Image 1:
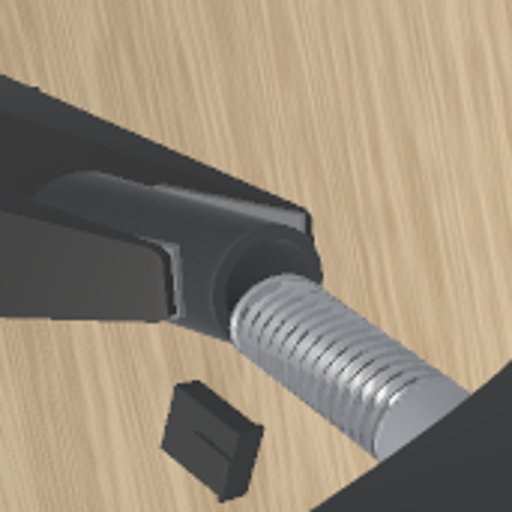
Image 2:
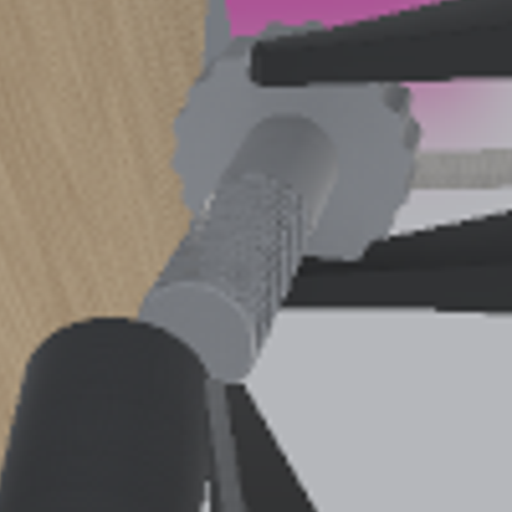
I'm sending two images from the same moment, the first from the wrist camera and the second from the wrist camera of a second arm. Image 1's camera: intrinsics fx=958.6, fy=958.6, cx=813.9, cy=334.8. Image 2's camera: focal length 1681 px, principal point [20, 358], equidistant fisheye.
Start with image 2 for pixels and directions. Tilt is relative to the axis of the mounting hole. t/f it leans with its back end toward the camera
false

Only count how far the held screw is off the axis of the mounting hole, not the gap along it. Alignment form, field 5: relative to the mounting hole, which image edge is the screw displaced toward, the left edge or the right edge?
Right edge

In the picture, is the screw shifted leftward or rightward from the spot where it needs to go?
It's shifted rightward.

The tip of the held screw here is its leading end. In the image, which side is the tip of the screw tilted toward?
Left

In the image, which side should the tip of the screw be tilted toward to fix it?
Right

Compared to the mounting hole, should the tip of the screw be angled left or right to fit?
Right.
